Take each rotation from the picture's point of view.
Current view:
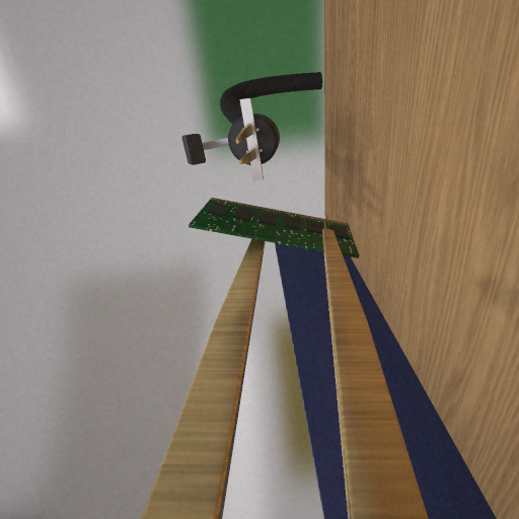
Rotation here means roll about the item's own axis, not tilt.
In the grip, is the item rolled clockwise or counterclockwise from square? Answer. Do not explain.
clockwise
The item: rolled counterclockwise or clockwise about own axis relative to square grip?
clockwise
